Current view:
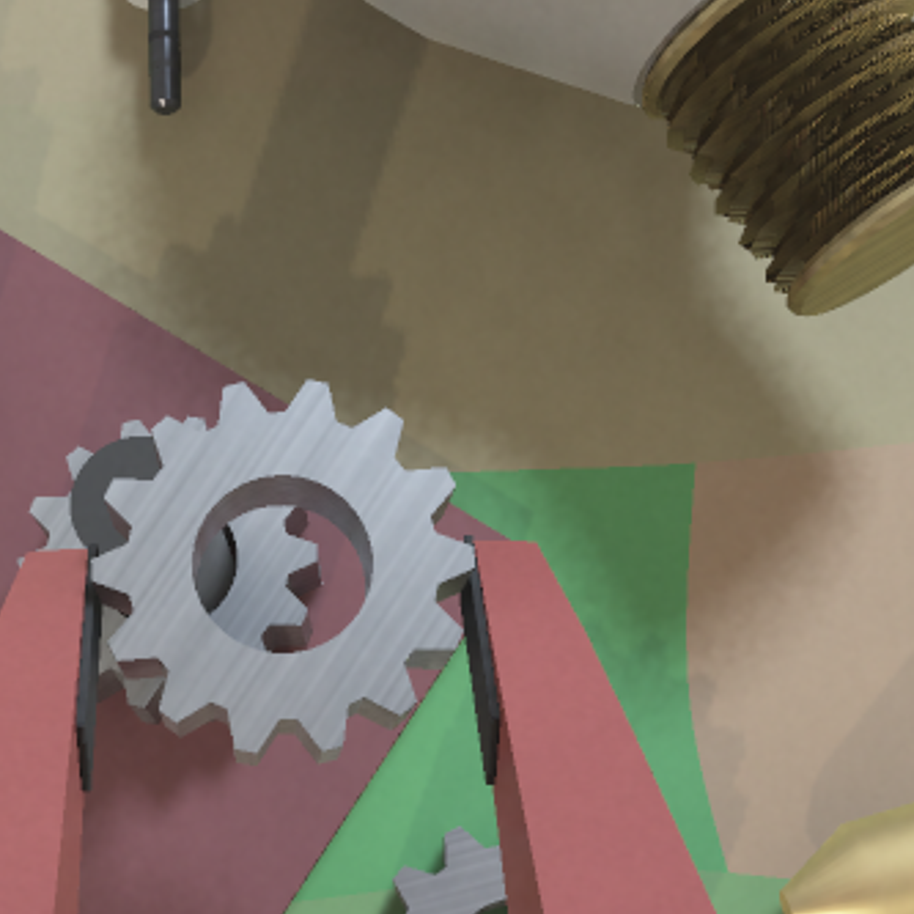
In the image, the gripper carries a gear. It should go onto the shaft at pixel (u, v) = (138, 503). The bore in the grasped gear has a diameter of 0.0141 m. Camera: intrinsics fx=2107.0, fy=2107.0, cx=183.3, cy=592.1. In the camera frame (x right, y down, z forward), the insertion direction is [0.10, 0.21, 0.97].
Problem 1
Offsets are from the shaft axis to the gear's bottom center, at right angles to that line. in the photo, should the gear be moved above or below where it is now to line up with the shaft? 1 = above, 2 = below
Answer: 1

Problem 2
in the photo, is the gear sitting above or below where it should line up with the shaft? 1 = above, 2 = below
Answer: 2

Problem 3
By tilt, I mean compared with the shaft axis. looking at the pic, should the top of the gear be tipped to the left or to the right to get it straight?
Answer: left

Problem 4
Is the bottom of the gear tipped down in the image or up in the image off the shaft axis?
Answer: Up

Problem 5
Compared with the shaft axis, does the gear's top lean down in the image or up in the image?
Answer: Down

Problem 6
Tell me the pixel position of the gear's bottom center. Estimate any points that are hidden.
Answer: (280, 588)

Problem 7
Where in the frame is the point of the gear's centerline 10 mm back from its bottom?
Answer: (282, 566)

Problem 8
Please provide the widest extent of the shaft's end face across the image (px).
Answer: 139 px

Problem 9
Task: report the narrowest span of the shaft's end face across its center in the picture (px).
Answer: 133 px

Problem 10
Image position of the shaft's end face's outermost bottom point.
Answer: (138, 571)

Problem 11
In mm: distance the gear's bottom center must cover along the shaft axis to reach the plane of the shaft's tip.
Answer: 8.8 mm

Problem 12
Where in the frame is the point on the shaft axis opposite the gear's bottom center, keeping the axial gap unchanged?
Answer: (126, 476)

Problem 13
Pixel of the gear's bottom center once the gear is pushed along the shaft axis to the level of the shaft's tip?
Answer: (286, 610)

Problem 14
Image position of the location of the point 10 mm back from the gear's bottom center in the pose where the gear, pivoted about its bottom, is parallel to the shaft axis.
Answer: (273, 561)

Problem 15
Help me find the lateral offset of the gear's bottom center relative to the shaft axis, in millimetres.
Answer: 16.4 mm
